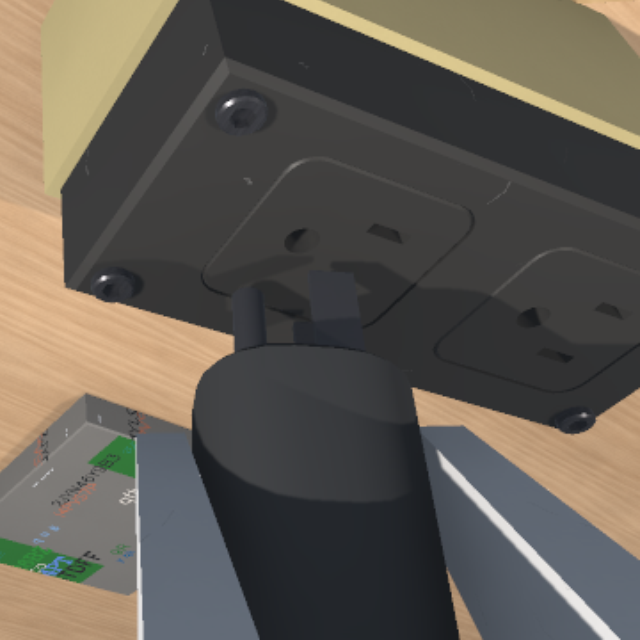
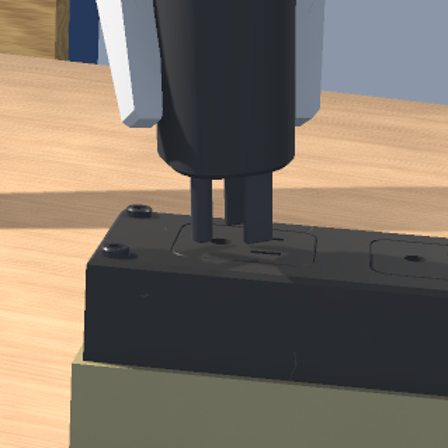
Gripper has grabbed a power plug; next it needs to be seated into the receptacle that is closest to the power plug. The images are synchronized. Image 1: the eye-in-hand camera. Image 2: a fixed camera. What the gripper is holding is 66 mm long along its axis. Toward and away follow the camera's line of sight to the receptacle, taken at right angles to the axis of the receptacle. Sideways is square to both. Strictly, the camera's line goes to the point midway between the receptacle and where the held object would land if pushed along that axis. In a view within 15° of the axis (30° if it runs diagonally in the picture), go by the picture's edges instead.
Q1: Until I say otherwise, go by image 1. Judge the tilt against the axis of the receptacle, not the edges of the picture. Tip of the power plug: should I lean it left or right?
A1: Left.
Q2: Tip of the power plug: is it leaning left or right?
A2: Right.
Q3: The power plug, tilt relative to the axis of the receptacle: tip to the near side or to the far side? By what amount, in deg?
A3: 1° to the near side
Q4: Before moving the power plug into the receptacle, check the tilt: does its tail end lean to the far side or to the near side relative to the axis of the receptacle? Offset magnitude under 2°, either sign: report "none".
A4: none
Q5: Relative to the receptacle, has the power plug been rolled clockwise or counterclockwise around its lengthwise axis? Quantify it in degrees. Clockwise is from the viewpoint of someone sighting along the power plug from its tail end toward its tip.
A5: 25° counterclockwise
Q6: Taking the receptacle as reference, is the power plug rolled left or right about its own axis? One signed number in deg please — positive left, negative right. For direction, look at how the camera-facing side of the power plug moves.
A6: 25
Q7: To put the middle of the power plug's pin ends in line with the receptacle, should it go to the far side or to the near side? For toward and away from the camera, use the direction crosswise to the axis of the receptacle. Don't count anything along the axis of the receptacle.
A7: near side
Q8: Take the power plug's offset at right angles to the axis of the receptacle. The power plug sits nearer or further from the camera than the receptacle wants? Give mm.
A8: Further, 3.1 mm.
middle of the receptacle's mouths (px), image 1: (334, 251)
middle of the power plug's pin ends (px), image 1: (287, 296)
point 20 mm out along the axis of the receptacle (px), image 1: (370, 360)
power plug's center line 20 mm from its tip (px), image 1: (297, 413)
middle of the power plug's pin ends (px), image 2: (227, 236)
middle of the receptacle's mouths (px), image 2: (245, 243)
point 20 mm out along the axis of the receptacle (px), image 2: (252, 157)
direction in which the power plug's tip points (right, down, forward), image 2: [0.04, 0.87, 0.50]
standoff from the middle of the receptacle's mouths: 3.6 mm
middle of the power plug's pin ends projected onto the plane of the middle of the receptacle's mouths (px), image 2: (226, 251)
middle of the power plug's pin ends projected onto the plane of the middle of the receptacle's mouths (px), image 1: (282, 279)
